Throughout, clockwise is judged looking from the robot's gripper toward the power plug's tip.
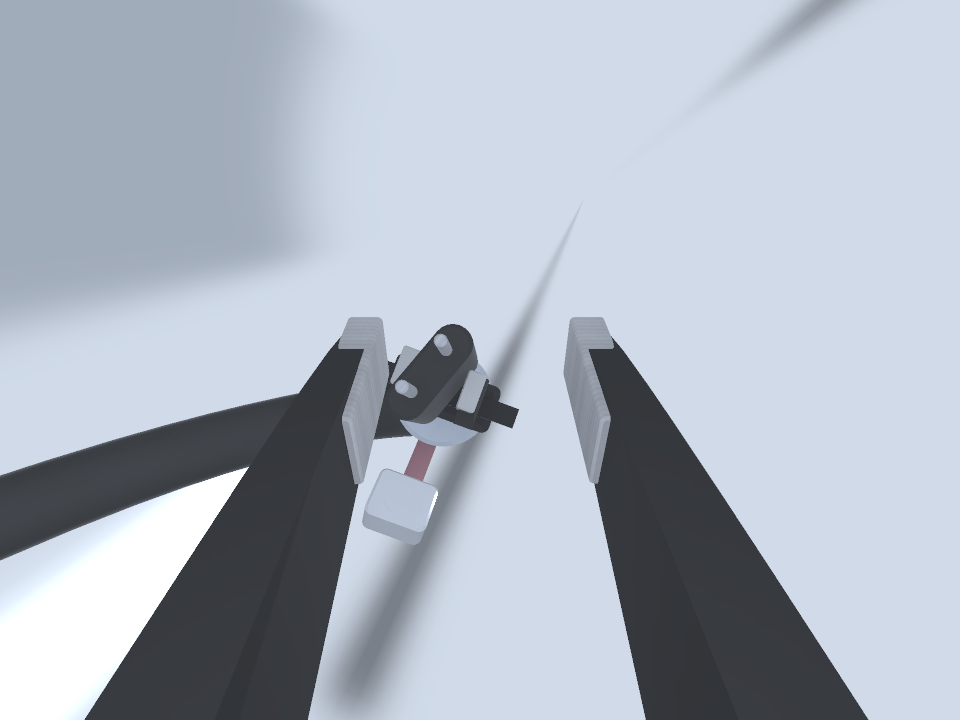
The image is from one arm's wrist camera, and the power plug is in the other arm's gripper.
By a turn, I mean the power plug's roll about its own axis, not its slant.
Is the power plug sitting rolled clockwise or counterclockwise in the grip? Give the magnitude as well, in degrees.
Counterclockwise, 19°
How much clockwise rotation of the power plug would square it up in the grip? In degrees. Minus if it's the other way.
19
